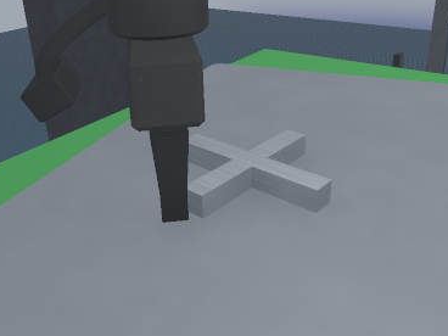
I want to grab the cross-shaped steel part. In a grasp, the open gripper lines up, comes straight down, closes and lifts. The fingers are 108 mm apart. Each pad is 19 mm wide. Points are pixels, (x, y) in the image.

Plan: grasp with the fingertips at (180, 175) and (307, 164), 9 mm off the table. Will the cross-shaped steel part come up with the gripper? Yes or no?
Yes
